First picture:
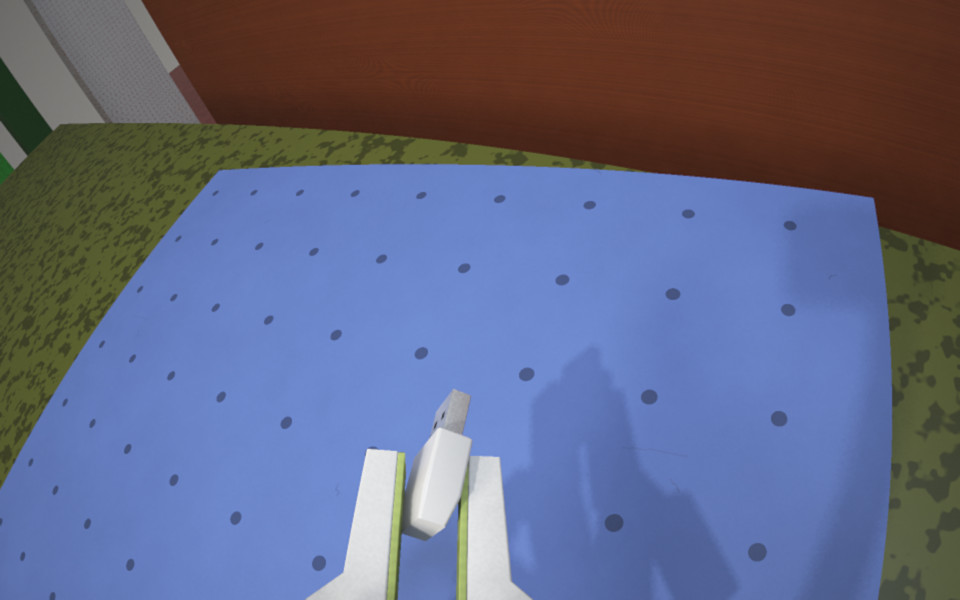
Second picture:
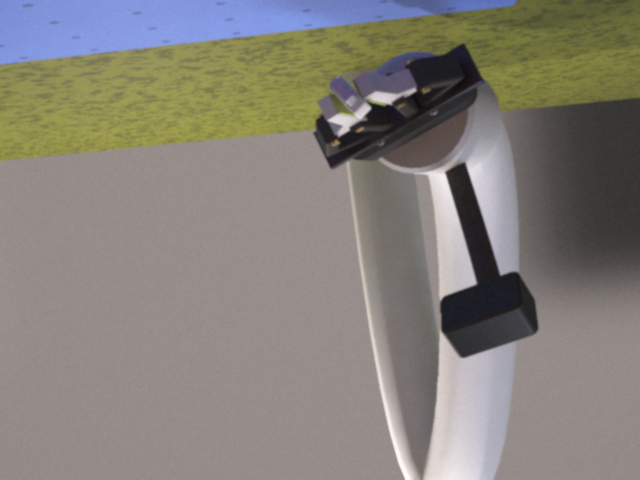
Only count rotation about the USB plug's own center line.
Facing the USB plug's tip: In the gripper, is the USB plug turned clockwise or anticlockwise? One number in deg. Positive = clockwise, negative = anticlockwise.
-17
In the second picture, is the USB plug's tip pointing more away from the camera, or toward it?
Toward
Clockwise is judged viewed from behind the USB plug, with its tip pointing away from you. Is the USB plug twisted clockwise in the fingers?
Yes
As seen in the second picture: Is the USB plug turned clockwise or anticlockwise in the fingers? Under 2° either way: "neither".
Anticlockwise
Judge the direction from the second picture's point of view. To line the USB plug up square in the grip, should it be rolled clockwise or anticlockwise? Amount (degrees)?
17° clockwise
